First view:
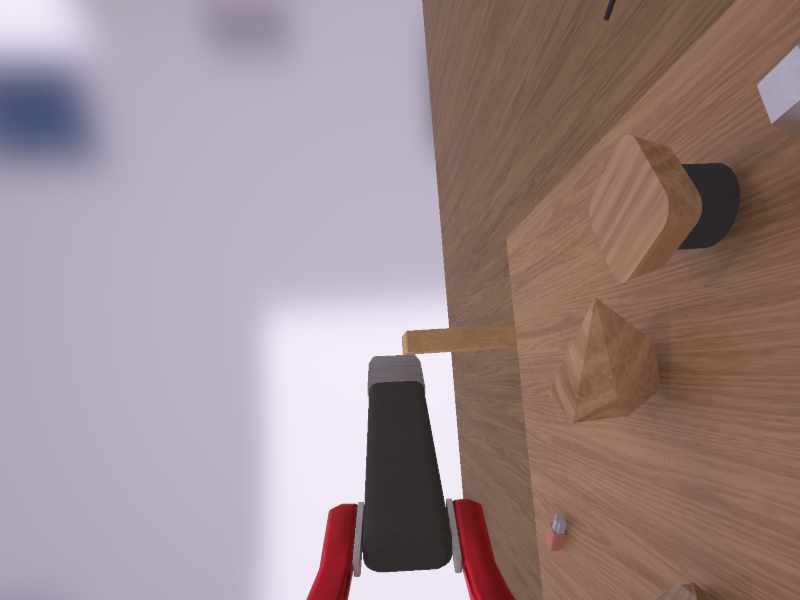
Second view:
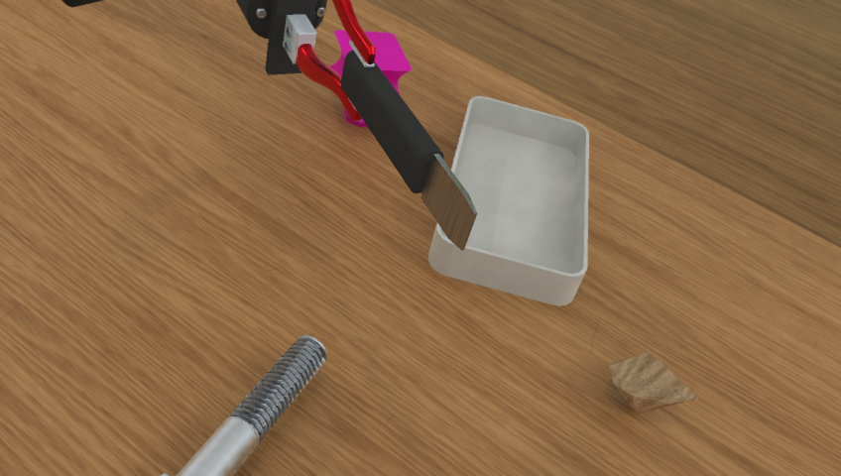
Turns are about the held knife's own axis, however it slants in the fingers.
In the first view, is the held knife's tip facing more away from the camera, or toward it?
Away

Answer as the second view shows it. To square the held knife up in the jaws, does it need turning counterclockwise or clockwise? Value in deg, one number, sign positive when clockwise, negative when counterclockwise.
0
